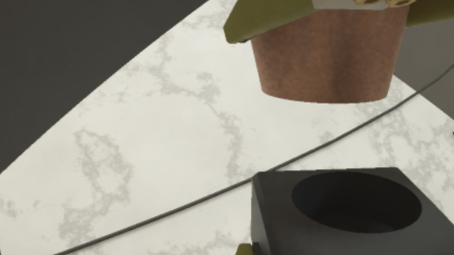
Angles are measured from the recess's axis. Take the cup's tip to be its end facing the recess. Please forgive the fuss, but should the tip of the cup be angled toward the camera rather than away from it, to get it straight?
No
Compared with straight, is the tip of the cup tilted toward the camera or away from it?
The tip is tilted 2° toward the camera.
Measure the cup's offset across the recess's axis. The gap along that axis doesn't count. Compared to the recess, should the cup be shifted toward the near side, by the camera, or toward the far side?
Toward the near side, 8.9 mm.
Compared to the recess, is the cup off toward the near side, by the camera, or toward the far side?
Toward the far side, 8.9 mm.
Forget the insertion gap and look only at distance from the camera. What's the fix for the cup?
Move it toward the camera.
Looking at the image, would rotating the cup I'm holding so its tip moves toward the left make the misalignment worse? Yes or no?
No
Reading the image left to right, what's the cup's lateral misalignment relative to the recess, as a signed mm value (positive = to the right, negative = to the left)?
-13.3 mm
